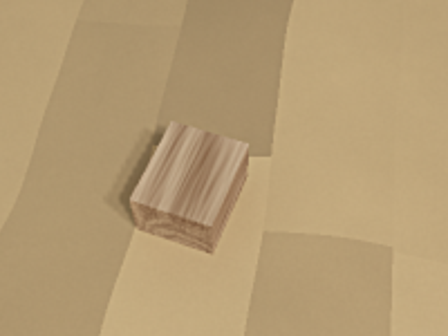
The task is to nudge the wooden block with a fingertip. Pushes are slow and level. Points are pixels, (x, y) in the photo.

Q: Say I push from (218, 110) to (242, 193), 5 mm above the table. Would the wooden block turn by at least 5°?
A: Yes
